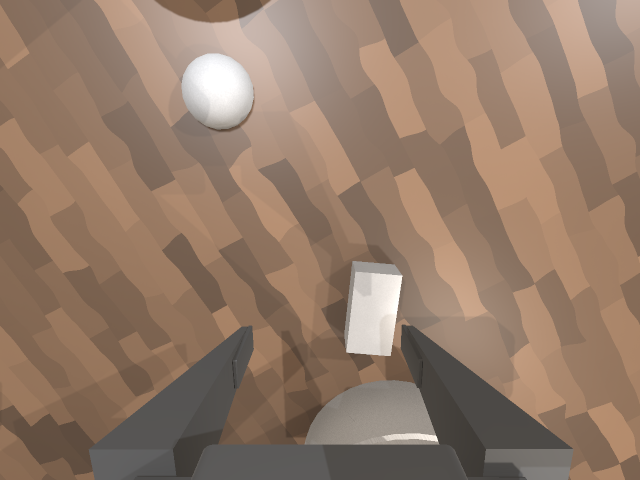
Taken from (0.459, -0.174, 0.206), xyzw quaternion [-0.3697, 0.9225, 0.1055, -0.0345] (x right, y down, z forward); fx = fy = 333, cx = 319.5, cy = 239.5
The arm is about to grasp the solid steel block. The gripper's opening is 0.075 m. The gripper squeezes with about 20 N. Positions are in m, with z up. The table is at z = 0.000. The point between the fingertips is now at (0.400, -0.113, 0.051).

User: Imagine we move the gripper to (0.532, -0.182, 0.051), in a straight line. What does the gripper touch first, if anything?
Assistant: Nothing

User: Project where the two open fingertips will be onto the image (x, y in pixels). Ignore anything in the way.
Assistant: (123, 30) and (302, 26)

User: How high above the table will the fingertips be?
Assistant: 0.051 m

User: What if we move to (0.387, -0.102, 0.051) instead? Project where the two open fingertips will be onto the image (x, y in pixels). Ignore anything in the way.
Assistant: (257, 367) and (402, 366)
